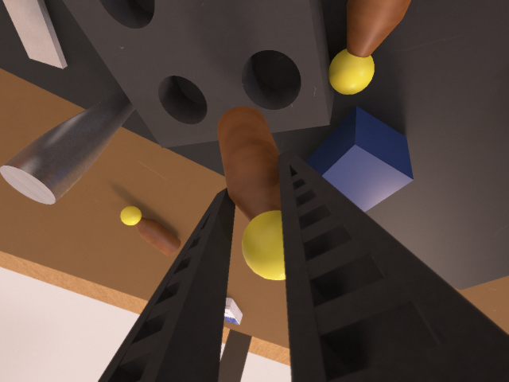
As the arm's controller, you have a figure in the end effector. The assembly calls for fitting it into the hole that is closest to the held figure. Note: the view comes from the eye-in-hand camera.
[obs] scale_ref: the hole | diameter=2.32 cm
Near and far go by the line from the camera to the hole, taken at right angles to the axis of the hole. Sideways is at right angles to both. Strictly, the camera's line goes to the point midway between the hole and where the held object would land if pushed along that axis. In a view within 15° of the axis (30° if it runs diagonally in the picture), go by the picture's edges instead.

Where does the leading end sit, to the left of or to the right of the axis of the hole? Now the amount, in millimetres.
1.8 mm left
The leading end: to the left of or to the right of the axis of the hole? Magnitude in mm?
1.8 mm left
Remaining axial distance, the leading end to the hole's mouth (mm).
14.7 mm
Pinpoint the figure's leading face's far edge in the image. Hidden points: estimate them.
(234, 147)
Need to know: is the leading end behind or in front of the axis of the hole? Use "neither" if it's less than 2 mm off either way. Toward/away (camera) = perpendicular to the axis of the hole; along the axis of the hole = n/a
Behind
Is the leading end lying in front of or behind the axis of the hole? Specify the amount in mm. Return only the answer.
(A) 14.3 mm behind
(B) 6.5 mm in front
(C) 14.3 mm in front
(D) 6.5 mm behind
A
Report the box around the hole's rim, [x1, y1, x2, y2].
[241, 50, 301, 109]
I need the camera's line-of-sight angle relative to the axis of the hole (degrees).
28
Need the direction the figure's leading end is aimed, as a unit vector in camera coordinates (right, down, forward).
[-0.19, -0.72, 0.67]
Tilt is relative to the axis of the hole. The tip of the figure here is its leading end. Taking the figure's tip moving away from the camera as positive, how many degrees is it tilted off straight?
12°
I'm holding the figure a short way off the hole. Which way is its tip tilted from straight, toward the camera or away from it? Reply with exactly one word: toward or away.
away
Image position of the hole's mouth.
(270, 82)
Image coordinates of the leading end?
(241, 128)
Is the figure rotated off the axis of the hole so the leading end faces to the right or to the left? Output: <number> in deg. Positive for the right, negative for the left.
-23
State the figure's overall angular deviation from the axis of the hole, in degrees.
26
